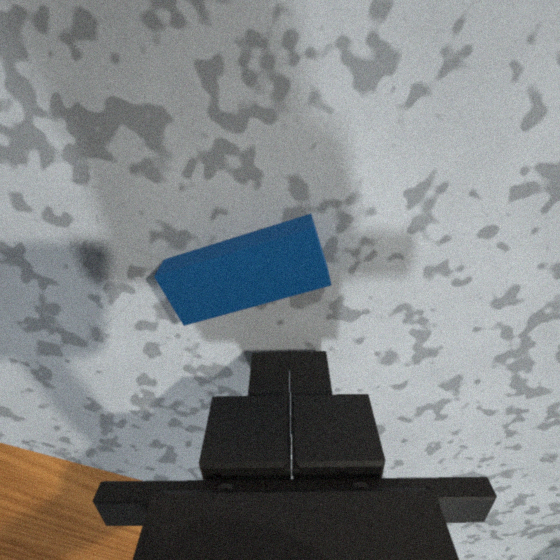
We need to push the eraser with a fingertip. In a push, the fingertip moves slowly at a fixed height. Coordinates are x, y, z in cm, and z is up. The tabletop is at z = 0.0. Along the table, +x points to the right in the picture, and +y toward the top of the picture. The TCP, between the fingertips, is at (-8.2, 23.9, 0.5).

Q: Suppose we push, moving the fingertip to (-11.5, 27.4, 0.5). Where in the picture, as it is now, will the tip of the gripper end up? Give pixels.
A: (194, 297)

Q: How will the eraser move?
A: It slides, and turns clockwise by about 30° (seen from above).

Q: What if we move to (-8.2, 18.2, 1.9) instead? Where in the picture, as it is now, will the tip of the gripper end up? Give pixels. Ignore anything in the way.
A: (288, 489)

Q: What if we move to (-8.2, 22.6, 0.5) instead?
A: (289, 394)

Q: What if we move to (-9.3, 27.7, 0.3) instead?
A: (258, 286)
